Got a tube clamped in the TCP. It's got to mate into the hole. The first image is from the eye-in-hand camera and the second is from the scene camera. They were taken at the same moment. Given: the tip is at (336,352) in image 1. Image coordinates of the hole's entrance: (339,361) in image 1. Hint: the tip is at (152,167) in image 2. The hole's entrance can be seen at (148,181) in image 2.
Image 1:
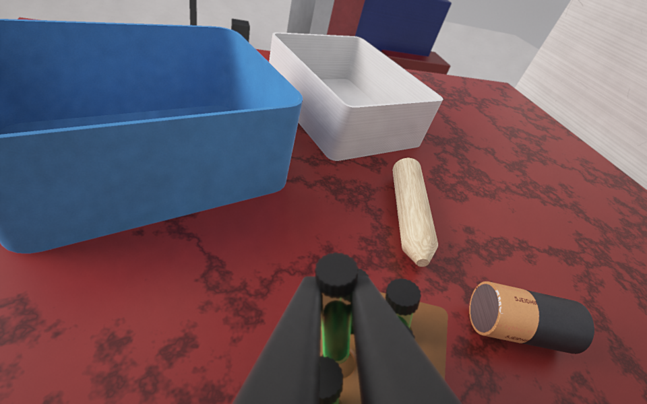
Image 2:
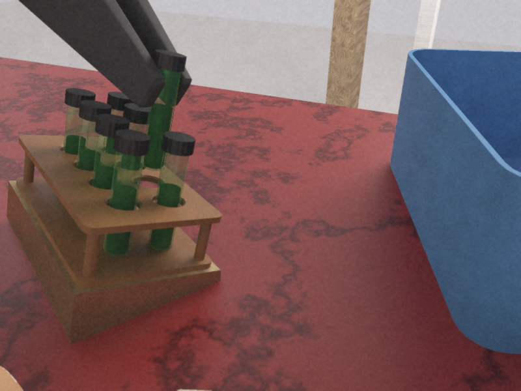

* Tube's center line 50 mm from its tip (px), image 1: (336,275)
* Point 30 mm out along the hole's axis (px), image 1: (339,322)
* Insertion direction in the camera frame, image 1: [0.02, 0.78, 0.62]
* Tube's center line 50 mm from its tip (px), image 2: (169,61)
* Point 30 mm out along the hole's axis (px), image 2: (158,120)
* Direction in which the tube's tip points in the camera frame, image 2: [-0.22, 0.91, 0.35]
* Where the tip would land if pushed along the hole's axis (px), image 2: (150,180)
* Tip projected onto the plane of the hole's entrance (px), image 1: (336,360)
